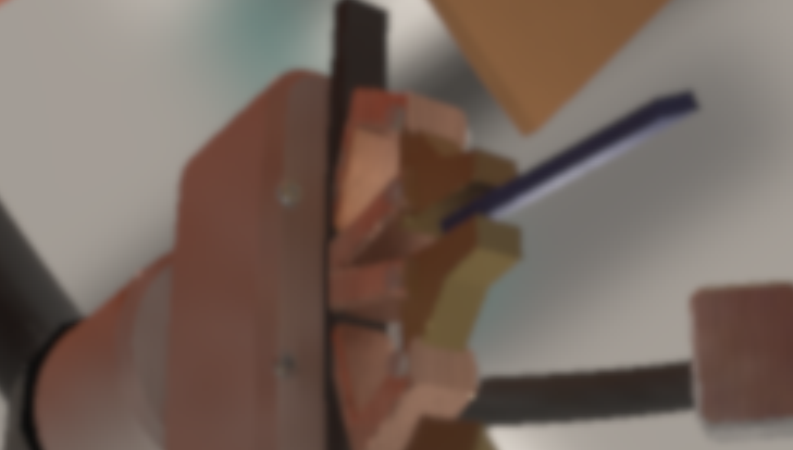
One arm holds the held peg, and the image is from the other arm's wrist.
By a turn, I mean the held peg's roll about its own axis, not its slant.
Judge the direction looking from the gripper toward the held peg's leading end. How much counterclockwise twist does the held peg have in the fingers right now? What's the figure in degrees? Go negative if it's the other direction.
-26
